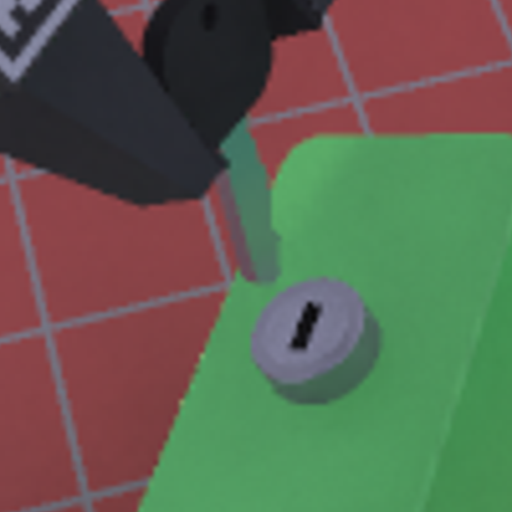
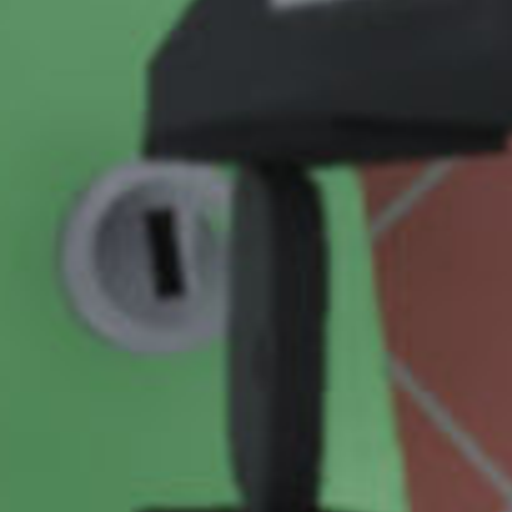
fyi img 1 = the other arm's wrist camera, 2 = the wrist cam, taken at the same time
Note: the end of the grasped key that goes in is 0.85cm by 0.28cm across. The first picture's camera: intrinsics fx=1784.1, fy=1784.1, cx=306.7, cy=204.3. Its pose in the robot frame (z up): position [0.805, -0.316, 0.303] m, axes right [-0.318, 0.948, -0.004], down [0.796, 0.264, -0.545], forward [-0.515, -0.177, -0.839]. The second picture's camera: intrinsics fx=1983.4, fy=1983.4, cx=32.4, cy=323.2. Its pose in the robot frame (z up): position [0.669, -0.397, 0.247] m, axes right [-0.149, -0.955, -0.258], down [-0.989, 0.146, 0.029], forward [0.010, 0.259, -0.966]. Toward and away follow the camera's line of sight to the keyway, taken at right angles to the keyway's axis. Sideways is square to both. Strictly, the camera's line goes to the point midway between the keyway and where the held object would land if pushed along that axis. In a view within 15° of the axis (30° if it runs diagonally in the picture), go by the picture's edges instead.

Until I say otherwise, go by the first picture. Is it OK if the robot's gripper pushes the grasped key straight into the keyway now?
No. Tilt the grasped key's back end 14.9° to the left, pivoting on its tip. Twist it 7.9° anticlockwise, as seen from its back end. Move the grasped key 1 mm nearer to the camera. Then slide it straight in.
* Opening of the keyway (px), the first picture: [305, 327]
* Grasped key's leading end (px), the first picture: [268, 277]
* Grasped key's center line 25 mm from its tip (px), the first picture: [235, 153]
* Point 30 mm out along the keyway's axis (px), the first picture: [223, 211]
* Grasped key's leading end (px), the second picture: [209, 250]
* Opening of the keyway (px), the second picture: [165, 253]
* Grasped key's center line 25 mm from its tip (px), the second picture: [242, 296]
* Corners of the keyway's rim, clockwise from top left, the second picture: [142, 210], [174, 205], [187, 296], [156, 301]
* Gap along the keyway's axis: 12 mm
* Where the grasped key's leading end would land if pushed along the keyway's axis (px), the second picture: [176, 259]
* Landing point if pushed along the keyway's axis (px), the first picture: [301, 322]
